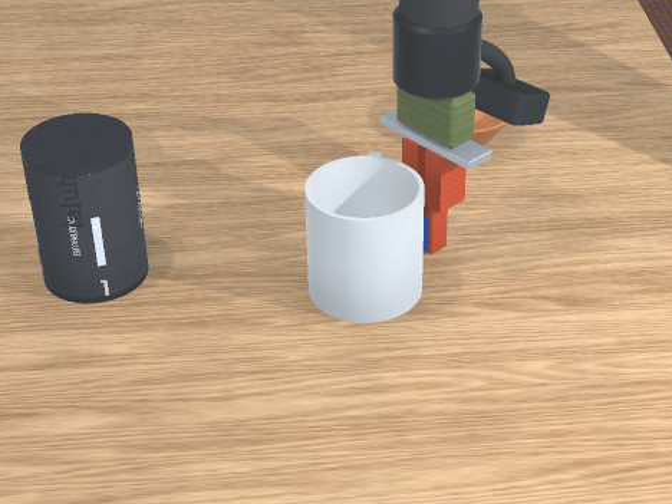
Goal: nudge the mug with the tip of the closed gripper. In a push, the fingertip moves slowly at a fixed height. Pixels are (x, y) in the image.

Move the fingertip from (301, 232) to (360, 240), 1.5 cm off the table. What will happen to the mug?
It slides, and turns clockwise by about 15° (seen from above).
